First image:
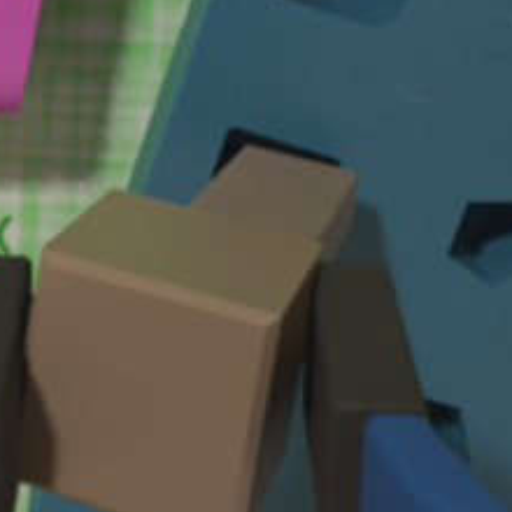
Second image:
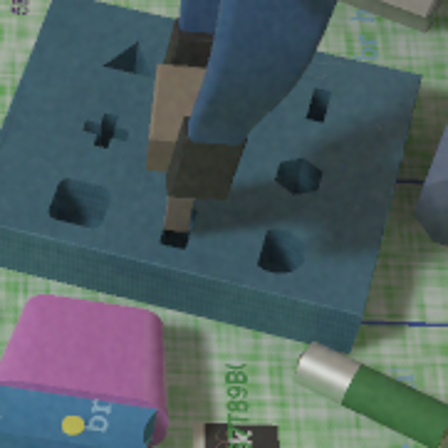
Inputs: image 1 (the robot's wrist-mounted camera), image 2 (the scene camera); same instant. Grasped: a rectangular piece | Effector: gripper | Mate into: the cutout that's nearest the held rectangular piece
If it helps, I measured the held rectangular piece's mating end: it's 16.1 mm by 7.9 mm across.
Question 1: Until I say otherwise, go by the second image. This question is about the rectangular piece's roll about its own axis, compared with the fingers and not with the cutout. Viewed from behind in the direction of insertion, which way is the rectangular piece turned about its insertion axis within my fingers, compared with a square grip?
Clockwise

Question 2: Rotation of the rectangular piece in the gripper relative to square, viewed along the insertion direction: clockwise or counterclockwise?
Clockwise

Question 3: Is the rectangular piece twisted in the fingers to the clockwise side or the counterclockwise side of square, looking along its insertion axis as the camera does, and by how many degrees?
the clockwise side, 8.9 degrees

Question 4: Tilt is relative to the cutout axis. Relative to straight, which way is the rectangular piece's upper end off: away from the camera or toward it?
Its upper end is off toward the camera.

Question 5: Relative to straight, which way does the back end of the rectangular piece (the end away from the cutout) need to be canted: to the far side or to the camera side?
Far side

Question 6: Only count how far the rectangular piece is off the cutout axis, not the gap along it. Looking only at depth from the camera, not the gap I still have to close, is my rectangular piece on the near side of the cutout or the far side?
It's on the far side.

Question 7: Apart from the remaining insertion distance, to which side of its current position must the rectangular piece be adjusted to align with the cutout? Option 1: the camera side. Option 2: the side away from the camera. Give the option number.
1

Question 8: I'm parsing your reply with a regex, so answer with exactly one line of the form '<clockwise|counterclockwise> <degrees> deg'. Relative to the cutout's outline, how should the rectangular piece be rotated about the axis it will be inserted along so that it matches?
clockwise 9.3 deg

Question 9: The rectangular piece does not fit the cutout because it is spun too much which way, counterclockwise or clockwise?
counterclockwise

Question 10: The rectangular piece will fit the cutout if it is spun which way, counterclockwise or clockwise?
clockwise

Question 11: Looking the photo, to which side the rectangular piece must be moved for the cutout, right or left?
Right
